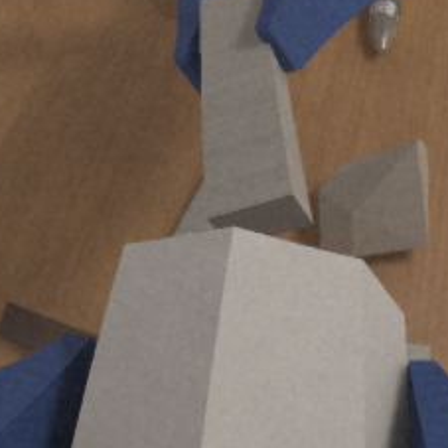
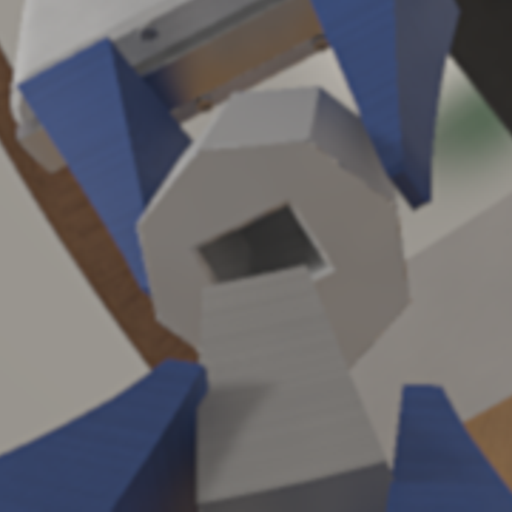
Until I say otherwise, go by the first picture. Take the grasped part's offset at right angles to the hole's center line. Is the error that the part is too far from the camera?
Yes

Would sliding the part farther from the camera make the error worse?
Yes

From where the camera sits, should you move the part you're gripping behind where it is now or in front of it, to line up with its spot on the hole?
In front

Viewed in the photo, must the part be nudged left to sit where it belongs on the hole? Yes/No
No

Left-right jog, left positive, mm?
-1.1 mm

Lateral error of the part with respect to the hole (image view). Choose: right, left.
Left

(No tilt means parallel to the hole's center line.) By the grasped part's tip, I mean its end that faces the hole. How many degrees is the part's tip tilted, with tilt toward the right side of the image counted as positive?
12°

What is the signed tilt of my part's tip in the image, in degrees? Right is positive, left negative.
12°
